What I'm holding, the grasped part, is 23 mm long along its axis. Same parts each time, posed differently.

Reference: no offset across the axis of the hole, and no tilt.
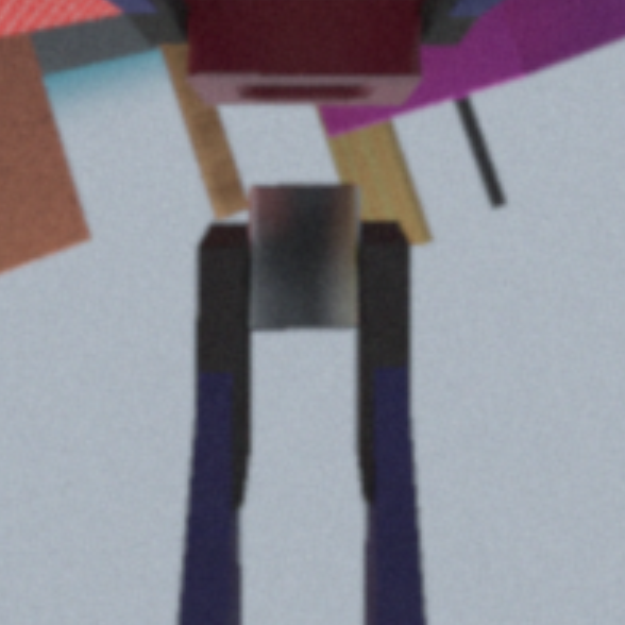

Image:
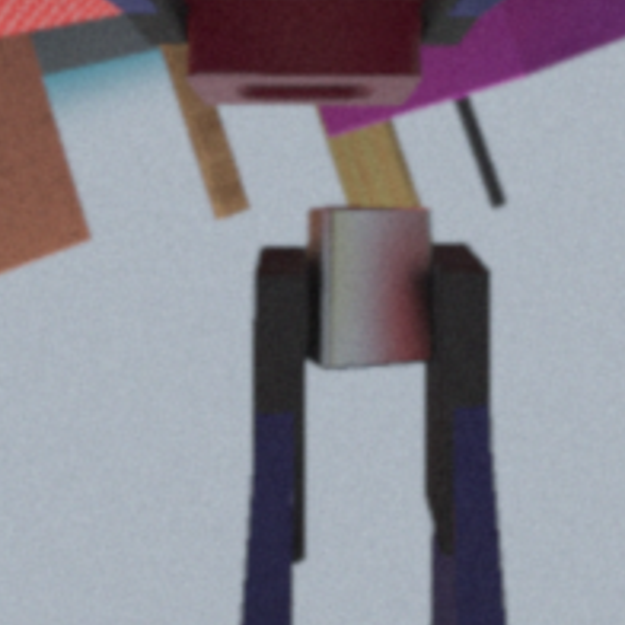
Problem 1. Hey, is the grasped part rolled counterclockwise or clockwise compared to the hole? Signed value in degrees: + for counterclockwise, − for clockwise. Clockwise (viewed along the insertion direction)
-18.8
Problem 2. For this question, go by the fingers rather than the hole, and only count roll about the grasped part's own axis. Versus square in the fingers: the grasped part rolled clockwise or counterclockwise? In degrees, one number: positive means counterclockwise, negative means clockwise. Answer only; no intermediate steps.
-18.8
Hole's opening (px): (305, 92)

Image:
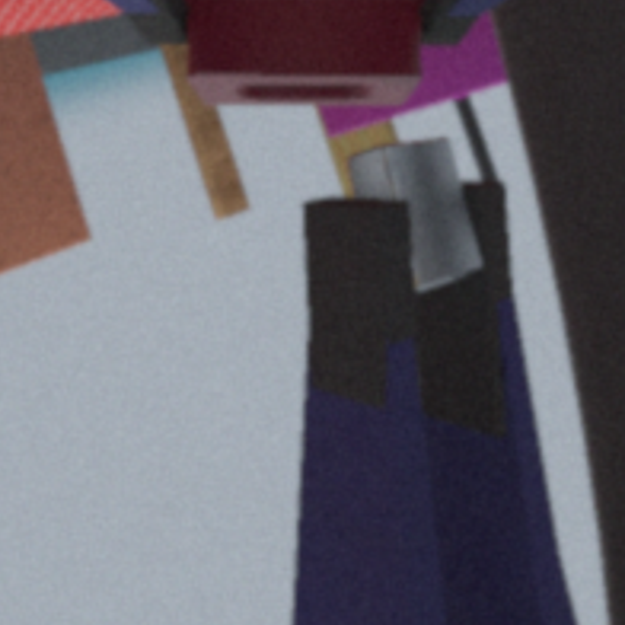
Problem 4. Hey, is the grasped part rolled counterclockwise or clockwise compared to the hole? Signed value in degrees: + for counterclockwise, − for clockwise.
-40.8
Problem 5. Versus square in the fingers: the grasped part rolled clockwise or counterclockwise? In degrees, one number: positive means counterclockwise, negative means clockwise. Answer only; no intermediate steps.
0.0
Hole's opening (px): (305, 92)

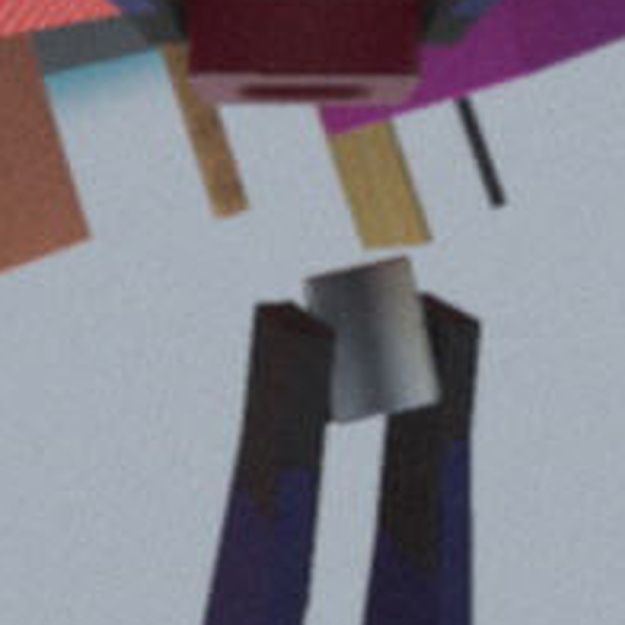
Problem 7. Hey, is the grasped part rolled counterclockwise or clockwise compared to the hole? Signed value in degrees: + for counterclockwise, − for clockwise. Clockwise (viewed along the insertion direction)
+1.5
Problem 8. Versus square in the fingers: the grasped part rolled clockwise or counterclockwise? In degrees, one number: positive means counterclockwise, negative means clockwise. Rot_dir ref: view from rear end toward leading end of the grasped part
+27.0
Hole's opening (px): (305, 92)
